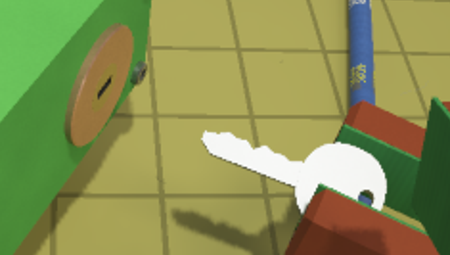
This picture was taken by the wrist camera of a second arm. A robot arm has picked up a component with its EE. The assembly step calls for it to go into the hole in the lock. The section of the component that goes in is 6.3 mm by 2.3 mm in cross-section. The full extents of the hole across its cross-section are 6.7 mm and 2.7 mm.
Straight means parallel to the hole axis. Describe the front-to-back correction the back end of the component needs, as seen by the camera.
Leaning toward the camera

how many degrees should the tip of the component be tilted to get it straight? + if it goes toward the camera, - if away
-7°

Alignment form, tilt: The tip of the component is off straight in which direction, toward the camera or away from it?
The tip is off straight by 7° toward the camera.

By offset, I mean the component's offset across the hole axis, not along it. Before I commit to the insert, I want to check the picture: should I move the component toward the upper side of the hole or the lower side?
Move it toward the upper side in the picture.
